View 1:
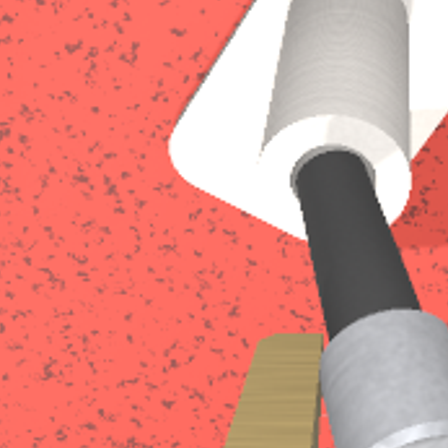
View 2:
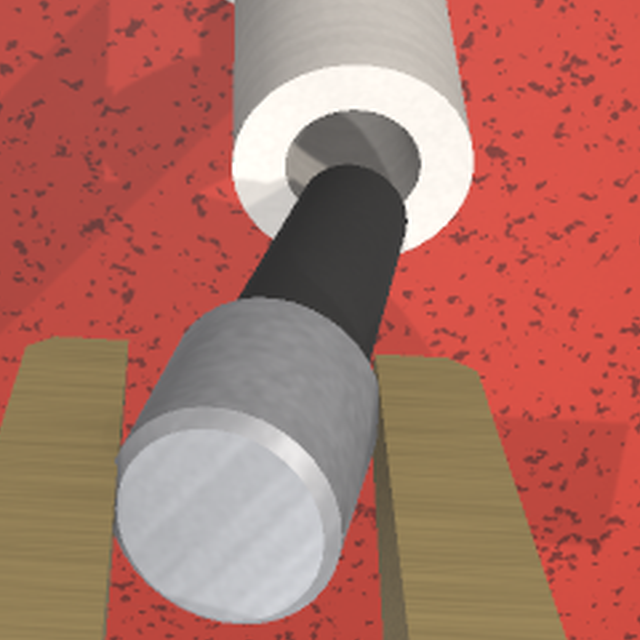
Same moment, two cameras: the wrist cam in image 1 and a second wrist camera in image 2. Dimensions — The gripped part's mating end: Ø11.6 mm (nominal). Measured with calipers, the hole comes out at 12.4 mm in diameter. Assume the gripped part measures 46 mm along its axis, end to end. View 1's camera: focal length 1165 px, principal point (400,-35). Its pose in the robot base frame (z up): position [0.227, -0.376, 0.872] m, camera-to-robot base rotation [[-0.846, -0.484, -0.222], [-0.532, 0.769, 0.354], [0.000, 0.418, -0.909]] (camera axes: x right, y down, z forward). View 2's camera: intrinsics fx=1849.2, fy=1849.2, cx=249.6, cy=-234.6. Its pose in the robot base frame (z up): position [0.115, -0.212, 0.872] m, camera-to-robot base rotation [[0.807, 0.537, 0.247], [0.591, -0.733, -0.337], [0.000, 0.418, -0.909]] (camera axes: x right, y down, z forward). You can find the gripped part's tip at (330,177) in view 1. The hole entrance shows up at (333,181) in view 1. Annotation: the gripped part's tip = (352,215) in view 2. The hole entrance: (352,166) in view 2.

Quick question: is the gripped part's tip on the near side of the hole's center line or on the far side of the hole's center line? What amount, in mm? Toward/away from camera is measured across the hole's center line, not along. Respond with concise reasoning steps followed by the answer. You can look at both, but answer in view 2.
View 2: tip at (352,215), hole at (352,166)
View 1: tip at (330,177), hole at (333,181)
Let g be the gap along the axis, d the offset away from view 2's camera, and s the offset to the right in view 2
s ≈ -0.4 mm
In view 2 it looks 4.3 mm out along the axis: 0.6 g + 0.8 d = 4.3
In view 1 it looks -0.6 mm out along the axis: 0.58 g - 0.79 d + 0.21 s = -0.6
Solving: g = 3.2 mm, d = 3.0 mm
So: Far side, 3.0 mm
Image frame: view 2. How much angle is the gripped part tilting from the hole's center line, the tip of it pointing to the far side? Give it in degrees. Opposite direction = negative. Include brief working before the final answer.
Tip at (352,215)
30 mm back along its center line: (274,396)
If it were straight, that would be at (373,470)
The difference has a component of 65.2 px to the near side
At about 10.13 px/mm, that's 65.2 / 10.13 = 6.4 mm
Its rear end leans asin(6.4 / 30) = 12° that way, so its tip points to the far side
So: 12
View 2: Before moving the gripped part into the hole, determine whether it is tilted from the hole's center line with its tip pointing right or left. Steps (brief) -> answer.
Tip at (352,215)
30 mm back along its center line: (274,396)
If it were straight, that would be at (373,470)
The difference has a component of 91.8 px left
At about 13.36 px/mm, that's 91.8 / 13.36 = 6.9 mm
Its rear end leans asin(6.9 / 30) = 13° that way, so its tip points right
So: Right
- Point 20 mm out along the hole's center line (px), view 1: (325,274)
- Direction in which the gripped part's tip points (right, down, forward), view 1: [-0.26, -0.56, 0.79]
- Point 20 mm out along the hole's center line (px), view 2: (365,318)
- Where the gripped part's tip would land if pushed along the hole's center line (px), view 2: (351,193)
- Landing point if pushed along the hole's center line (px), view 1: (332,163)
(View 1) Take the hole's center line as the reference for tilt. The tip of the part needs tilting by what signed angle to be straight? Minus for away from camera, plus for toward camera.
-9°
